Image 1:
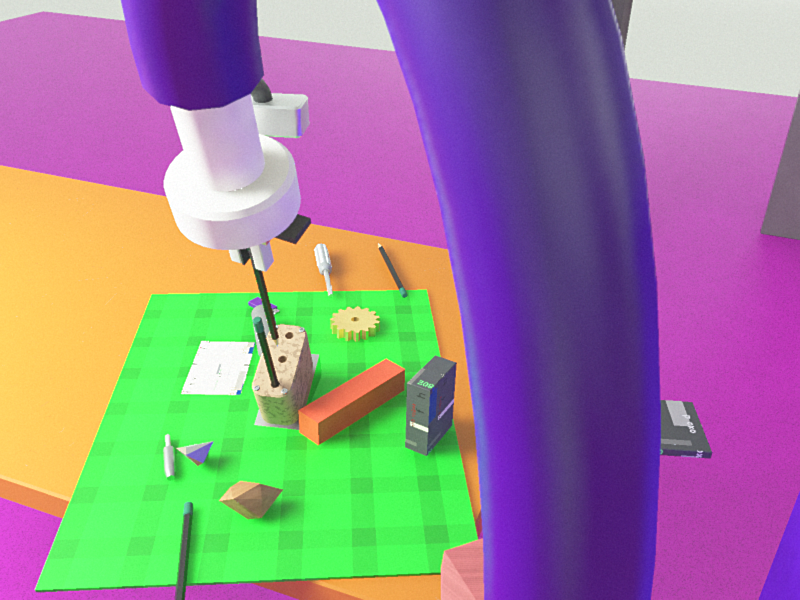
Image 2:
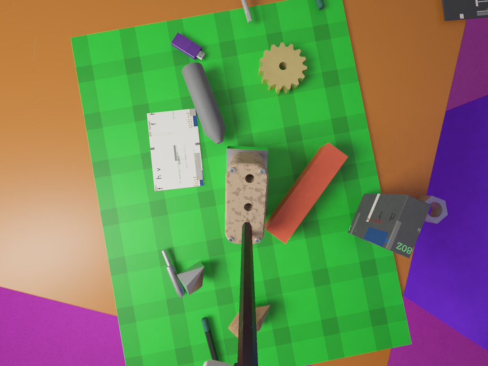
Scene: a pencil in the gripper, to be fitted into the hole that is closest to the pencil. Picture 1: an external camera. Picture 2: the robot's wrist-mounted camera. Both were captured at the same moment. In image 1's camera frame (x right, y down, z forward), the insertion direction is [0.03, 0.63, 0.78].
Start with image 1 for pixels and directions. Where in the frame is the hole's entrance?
(282, 359)
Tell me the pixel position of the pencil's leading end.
(277, 346)
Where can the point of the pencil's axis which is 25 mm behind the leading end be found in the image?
(272, 328)
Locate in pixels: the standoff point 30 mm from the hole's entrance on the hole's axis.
(277, 338)
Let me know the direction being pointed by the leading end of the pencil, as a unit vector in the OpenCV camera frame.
[0.03, 0.63, 0.78]
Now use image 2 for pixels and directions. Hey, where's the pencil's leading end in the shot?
(246, 217)
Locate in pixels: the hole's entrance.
(248, 207)
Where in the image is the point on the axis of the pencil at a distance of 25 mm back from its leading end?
(246, 234)
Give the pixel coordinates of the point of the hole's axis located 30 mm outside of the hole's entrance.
(248, 224)
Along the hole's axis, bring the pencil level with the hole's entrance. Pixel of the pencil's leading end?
(246, 207)
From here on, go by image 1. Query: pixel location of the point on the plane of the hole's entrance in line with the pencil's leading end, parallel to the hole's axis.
(280, 359)
